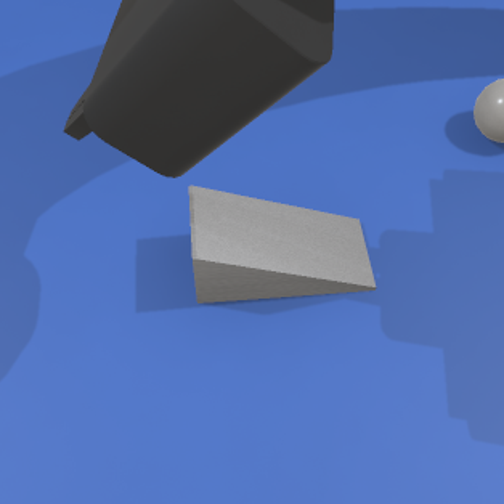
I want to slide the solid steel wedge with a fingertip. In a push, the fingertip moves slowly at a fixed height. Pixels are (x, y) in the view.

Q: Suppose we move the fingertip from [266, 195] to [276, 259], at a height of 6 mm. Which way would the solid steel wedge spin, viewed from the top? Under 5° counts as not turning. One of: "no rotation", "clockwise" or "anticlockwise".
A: clockwise
